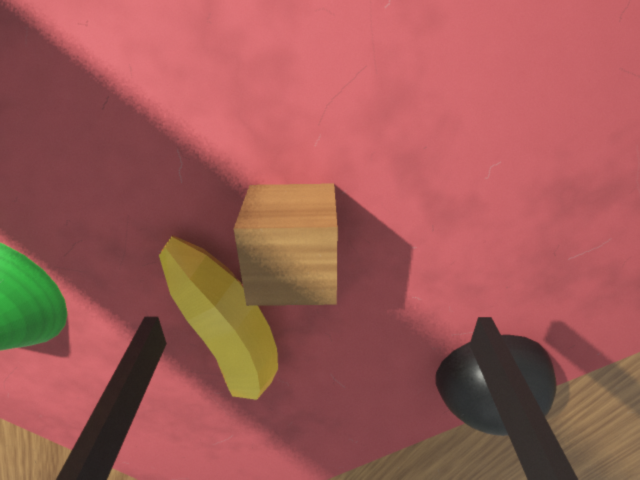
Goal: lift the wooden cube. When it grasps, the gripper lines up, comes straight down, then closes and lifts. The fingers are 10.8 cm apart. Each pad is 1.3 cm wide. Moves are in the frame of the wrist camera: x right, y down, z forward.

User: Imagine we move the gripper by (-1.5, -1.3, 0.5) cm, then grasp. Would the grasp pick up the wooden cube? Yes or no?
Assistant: No

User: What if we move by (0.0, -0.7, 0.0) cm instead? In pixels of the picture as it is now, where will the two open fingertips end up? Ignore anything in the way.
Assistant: (164, 308) and (473, 309)

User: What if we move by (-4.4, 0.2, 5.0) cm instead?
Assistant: (115, 308) and (340, 309)
